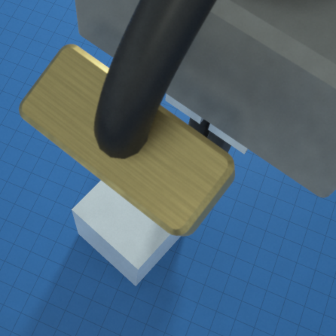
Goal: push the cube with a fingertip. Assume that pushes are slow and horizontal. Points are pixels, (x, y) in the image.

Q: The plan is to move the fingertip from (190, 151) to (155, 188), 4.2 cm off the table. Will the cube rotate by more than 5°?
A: No.
